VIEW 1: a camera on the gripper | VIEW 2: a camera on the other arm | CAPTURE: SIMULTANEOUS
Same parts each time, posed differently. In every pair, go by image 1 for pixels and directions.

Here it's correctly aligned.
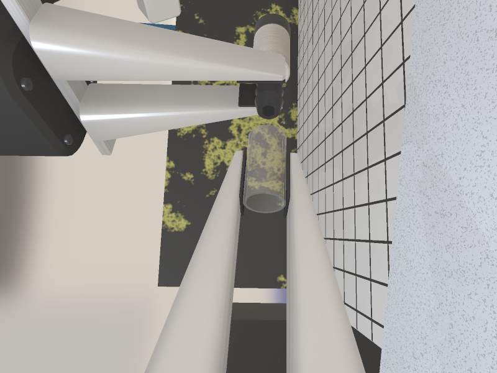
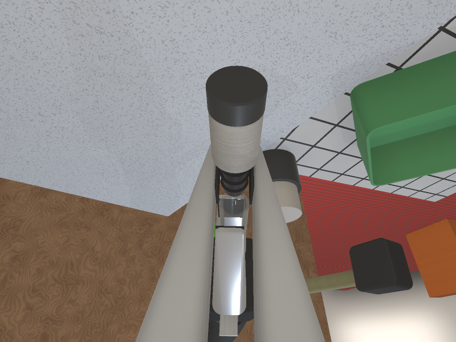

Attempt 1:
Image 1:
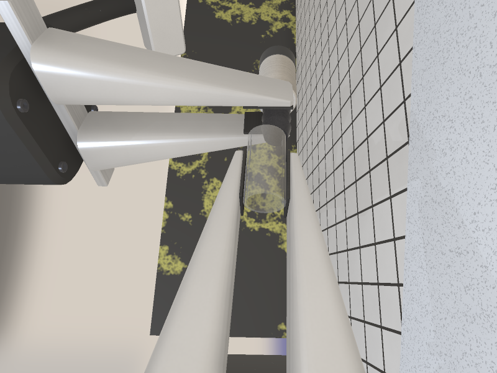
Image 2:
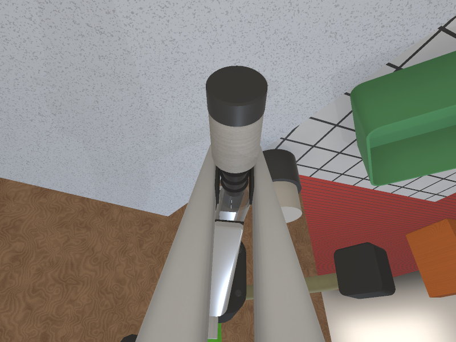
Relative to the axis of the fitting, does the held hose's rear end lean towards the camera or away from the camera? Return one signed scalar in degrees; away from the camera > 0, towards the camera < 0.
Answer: +8
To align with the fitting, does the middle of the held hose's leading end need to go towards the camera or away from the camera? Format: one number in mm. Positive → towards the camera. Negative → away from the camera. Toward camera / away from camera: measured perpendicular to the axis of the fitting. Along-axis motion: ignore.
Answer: -0.9
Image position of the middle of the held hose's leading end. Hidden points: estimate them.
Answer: (266, 137)
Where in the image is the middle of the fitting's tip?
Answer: (275, 137)
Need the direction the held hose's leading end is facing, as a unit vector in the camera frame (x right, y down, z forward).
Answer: [0.05, -0.84, 0.54]

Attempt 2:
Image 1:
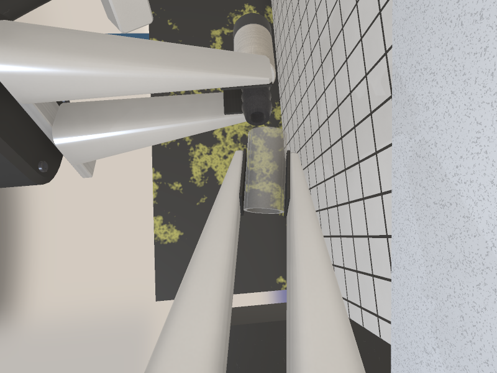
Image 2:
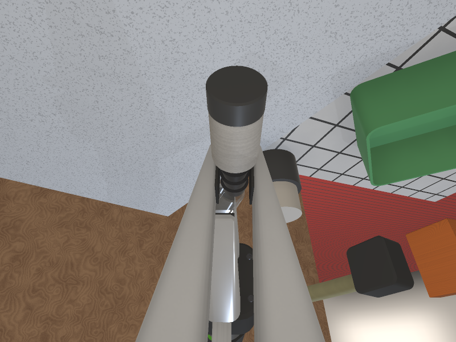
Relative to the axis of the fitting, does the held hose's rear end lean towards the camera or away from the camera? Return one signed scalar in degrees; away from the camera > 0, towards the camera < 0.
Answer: +20
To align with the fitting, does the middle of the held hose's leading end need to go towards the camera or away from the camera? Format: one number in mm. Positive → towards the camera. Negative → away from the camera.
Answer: +2.1
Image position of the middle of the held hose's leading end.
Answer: (267, 133)
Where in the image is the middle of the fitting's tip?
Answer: (257, 117)
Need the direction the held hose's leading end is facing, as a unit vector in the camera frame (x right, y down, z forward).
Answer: [0.06, -0.98, 0.21]

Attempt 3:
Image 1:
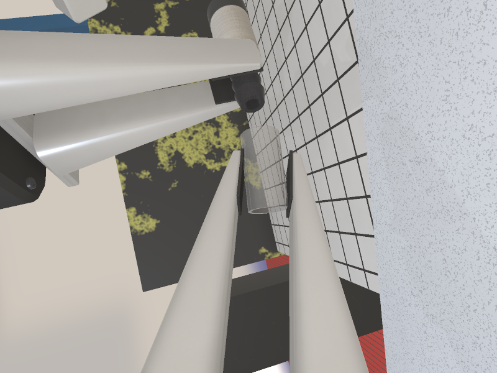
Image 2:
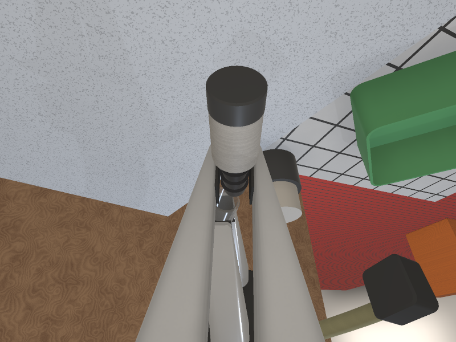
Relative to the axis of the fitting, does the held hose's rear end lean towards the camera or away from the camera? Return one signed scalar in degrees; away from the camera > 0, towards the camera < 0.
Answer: +12
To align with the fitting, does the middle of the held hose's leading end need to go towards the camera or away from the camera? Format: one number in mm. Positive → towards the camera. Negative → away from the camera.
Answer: +4.6
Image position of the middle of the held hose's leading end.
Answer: (259, 133)
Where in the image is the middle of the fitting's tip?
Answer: (252, 104)
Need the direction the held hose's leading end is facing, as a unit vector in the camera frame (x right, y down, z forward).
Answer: [-0.10, -0.97, 0.24]
